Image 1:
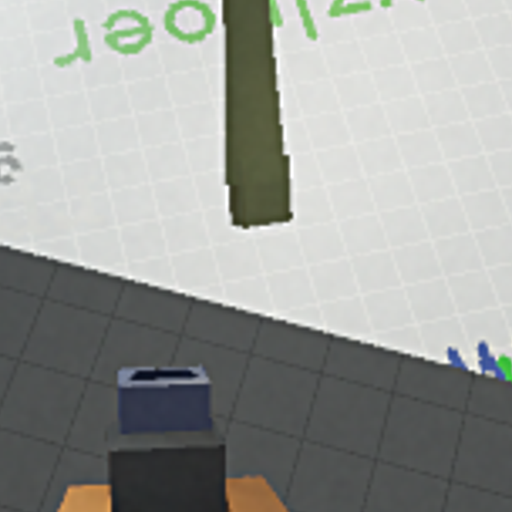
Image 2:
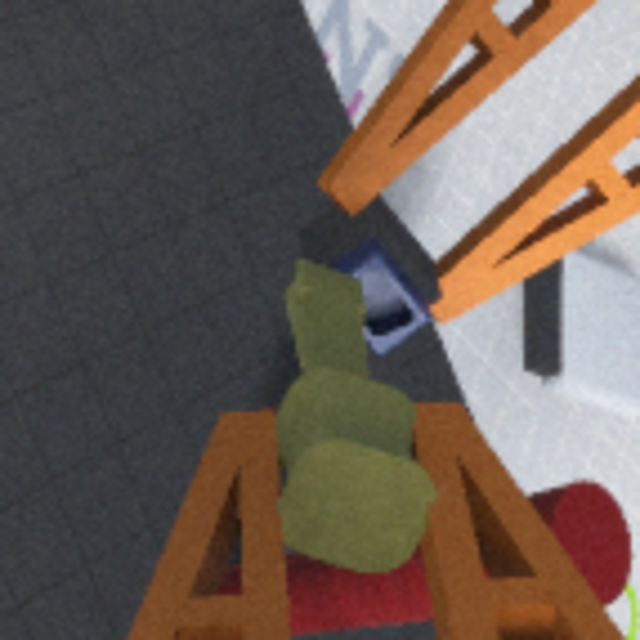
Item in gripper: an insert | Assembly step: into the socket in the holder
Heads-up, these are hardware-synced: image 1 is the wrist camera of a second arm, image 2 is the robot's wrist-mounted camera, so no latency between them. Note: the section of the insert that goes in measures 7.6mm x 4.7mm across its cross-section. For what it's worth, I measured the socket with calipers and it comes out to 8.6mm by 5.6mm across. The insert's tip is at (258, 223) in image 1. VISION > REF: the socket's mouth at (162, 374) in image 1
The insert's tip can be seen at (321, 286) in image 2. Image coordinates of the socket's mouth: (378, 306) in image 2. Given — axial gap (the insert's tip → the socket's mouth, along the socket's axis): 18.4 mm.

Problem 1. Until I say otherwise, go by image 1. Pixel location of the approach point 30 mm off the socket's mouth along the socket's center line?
(156, 131)
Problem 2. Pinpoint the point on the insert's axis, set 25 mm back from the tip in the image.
(247, 18)
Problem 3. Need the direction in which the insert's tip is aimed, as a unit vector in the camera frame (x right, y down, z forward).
[0.06, 0.99, 0.13]
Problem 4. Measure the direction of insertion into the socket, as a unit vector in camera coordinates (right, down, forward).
[0.02, 0.99, 0.13]
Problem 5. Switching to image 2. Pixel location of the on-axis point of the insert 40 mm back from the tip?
(348, 457)
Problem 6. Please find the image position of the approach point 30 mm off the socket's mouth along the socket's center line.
(397, 410)
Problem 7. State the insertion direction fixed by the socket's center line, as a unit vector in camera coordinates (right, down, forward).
[-0.11, -0.25, 0.96]
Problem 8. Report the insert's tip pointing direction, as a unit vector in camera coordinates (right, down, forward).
[-0.13, -0.27, 0.95]
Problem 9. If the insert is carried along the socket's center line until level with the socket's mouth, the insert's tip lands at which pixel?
(315, 231)
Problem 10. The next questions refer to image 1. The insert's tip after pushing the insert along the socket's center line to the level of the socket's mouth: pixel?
(260, 370)
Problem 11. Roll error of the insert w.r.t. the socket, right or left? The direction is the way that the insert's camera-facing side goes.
Right
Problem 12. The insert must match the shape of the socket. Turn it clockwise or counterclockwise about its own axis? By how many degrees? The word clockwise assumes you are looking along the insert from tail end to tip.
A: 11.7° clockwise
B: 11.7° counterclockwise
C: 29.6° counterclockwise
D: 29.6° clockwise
D
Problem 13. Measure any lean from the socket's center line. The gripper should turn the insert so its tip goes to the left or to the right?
So the tip goes to the left.
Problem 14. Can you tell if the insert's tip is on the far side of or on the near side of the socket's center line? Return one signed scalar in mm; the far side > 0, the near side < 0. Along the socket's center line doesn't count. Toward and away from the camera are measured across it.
1.0
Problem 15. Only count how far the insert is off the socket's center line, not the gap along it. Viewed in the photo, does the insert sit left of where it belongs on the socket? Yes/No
No
